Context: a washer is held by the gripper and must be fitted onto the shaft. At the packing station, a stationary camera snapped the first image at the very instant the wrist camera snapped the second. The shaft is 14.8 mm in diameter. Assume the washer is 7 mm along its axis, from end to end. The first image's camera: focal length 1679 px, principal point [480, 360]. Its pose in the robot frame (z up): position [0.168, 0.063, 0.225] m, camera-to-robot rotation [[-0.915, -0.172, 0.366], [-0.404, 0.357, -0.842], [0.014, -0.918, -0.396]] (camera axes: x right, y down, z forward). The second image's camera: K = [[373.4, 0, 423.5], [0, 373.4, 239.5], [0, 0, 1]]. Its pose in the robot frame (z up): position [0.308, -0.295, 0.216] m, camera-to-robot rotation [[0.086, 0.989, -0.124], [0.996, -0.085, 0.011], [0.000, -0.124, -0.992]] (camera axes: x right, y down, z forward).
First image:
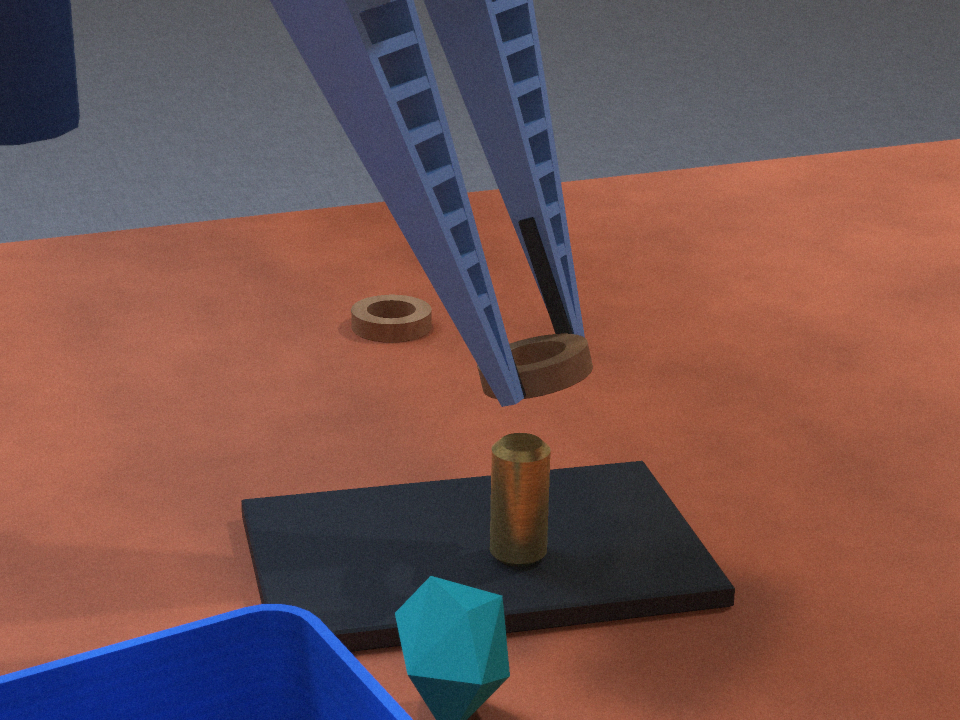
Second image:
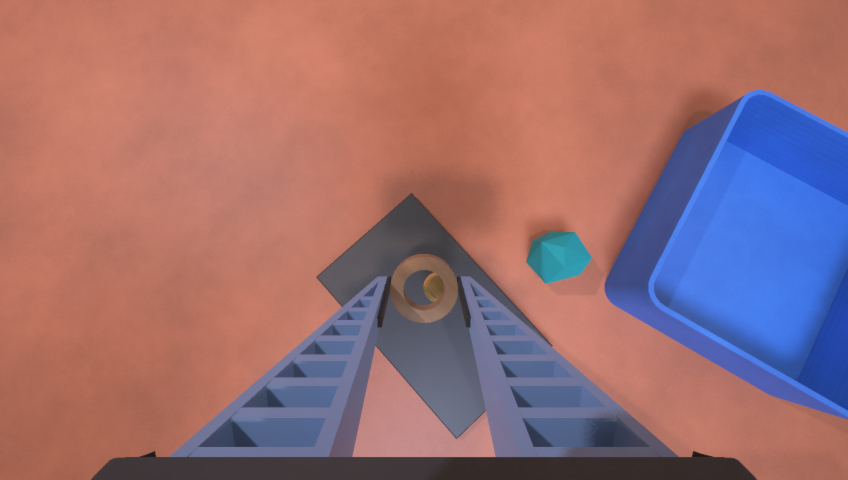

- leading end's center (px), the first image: [538, 379]
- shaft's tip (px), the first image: [521, 442]
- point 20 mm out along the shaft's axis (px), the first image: [523, 368]
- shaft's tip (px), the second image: [439, 287]
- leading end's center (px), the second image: [423, 285]
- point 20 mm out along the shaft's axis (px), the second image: [441, 287]
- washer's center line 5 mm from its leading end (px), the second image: [424, 288]
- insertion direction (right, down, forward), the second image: [0.00, 0.12, 0.99]
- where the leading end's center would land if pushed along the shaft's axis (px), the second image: [423, 285]
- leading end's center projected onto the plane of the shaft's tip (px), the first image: [536, 431]
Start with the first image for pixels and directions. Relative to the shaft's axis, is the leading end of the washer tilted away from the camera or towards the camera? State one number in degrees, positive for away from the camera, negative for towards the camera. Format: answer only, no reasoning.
-6
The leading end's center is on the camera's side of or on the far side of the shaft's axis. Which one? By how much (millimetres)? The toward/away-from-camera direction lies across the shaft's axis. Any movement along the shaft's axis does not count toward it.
6 mm to the far side
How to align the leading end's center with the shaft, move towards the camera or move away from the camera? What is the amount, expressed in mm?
6 mm towards
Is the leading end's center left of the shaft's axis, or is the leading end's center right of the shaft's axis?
right
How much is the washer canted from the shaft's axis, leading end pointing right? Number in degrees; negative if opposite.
14
